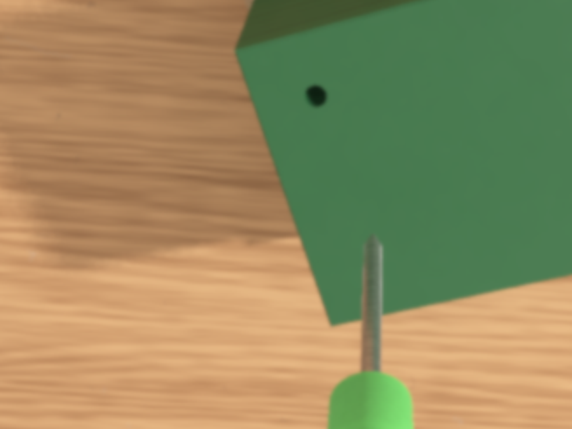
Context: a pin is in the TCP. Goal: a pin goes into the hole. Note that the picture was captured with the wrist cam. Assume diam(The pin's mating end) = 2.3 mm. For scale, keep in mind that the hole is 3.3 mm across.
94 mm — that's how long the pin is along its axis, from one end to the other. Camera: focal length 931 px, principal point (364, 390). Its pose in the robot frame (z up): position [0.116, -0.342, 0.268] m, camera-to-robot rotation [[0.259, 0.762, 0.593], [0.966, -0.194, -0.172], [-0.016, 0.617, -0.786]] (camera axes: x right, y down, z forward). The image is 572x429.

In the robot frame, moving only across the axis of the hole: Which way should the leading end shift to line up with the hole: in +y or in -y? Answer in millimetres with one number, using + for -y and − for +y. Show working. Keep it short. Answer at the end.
Move right ≈ -9.4 mm, along [0.34, 0.94, 0.00]
Move away from the camera ≈ -8.5 mm, along [0.94, -0.34, 0.00]
y: -9.4 × 0.94 + -8.5 × -0.34 = -5.9 mm
=> 5.9
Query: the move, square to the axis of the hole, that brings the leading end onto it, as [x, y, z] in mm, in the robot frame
[-11.3, -5.9, 0.0]
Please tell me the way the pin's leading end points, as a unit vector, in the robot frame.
[0.02, -0.01, -1.00]
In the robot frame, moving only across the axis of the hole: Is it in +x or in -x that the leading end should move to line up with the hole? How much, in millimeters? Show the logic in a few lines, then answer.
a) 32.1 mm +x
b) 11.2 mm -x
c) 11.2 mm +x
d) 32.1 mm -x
Move right ≈ -9.4 mm, along [0.34, 0.94, 0.00]
Move away from the camera ≈ -8.5 mm, along [0.94, -0.34, 0.00]
x: -9.4 × 0.34 + -8.5 × 0.94 = -11.2 mm
=> b
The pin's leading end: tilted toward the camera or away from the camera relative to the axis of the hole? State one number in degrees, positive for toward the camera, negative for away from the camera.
-1
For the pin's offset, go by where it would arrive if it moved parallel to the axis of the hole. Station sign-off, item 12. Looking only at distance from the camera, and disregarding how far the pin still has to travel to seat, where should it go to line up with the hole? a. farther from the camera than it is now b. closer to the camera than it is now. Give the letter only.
b
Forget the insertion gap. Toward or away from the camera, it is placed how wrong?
Too far away from the camera
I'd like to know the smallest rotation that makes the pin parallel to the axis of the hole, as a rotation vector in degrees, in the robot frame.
[0, 1, 0]
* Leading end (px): (372, 234)
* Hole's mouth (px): (315, 96)
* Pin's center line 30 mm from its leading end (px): (371, 366)
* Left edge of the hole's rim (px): (304, 95)
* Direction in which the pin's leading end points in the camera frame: [0.01, -0.60, 0.80]
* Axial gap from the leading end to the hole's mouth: 24.5 mm
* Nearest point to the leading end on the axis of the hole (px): (304, 167)
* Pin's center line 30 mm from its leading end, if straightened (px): (370, 371)
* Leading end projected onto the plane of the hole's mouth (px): (374, 156)
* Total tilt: 1°
